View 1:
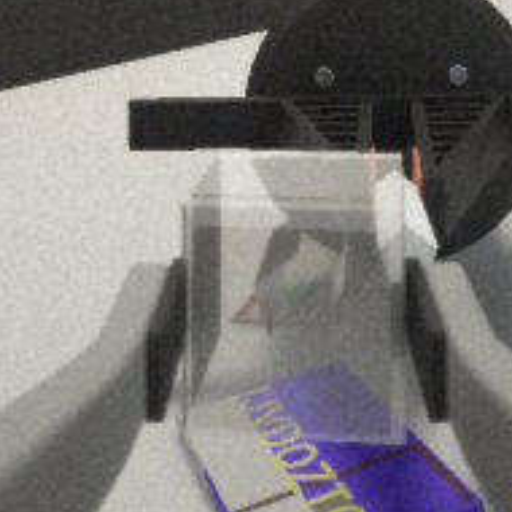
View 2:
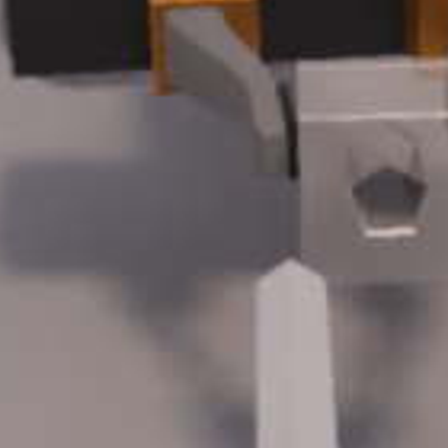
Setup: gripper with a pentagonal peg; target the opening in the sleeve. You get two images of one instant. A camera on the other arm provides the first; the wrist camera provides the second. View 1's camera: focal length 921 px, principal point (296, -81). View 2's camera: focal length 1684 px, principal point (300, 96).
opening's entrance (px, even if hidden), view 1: (310, 243)
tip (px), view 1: (408, 256)
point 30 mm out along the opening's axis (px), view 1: (325, 175)
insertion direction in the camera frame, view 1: [-0.09, 0.00, -1.00]
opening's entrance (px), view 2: (389, 201)
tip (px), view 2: (291, 287)
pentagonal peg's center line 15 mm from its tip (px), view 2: (293, 362)
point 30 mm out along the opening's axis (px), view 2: (403, 309)
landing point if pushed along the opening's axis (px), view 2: (291, 246)
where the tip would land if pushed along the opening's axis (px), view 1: (410, 292)

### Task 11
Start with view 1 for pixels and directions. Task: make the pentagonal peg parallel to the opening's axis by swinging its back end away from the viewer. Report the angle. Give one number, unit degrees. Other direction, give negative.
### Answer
-8

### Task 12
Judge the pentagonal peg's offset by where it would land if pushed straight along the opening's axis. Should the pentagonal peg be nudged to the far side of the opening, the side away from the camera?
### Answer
No

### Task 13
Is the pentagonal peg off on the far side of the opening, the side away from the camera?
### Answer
Yes
